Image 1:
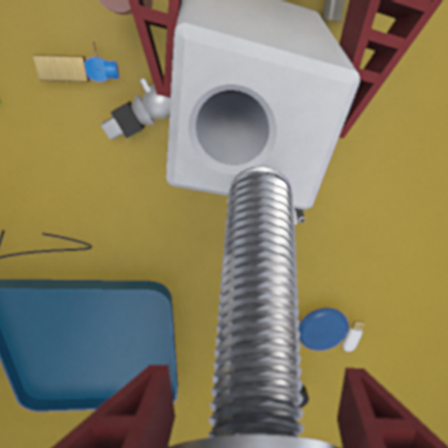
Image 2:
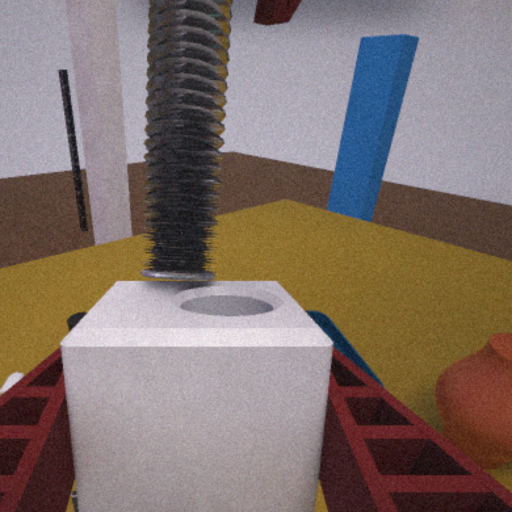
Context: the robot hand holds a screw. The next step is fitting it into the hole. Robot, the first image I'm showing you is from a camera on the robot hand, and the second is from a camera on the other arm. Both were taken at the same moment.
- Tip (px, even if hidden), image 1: [260, 192]
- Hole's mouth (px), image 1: [233, 133]
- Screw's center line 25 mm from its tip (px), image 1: [259, 253]
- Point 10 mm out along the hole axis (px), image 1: [234, 150]
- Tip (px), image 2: [178, 277]
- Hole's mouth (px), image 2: [226, 299]
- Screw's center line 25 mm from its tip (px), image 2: [182, 177]
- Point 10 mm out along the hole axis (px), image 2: [227, 253]
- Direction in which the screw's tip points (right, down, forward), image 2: [-0.05, 0.99, 0.12]
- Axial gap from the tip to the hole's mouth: 1.6 mm
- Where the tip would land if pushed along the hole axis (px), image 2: [178, 283]
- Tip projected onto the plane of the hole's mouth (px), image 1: [260, 189]

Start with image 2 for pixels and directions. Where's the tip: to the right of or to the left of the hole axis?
Left

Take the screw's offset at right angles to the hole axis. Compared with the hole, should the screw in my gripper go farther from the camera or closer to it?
It should go closer to the camera.

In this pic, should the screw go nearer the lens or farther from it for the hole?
Nearer

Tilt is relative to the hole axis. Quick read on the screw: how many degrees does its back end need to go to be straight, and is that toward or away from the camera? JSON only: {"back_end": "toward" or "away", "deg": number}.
{"back_end": "toward", "deg": 9}

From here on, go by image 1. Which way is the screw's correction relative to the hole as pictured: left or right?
Left
